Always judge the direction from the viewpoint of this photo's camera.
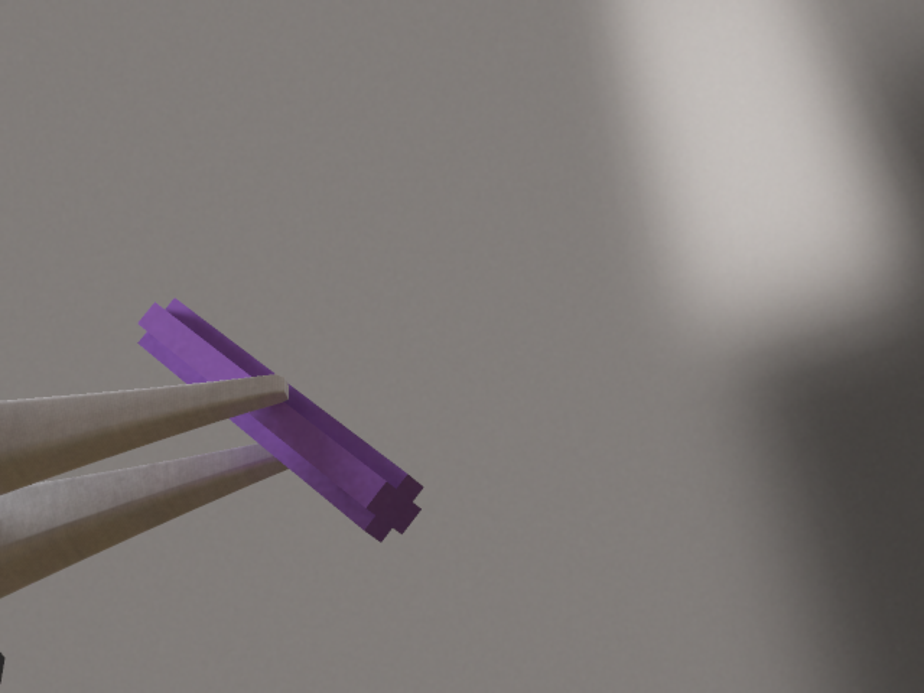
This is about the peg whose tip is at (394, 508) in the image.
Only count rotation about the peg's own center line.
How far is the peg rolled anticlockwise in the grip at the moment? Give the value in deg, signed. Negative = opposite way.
19
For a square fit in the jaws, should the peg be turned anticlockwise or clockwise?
clockwise
